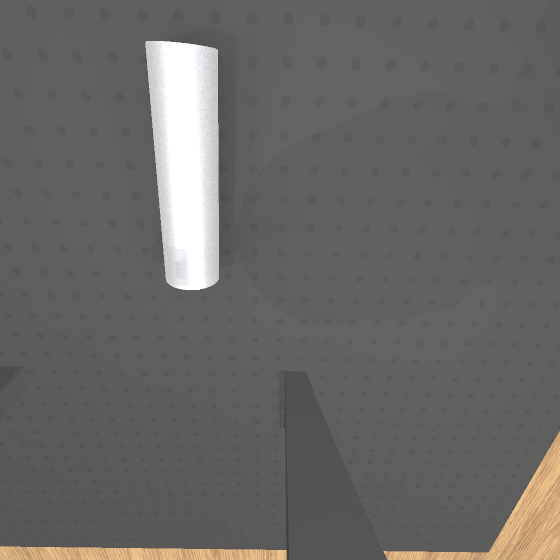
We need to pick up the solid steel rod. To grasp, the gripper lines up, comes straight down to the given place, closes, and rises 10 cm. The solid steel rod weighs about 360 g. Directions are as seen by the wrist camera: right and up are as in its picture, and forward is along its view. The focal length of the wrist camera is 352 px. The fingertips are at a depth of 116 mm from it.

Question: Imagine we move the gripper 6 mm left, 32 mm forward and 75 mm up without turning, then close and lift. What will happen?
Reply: It's held firmly, and lifts cleanly.

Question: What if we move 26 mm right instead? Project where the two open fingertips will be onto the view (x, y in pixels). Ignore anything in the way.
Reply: (110, 373) and (359, 377)

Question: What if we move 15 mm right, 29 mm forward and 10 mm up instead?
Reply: (115, 329) and (314, 333)
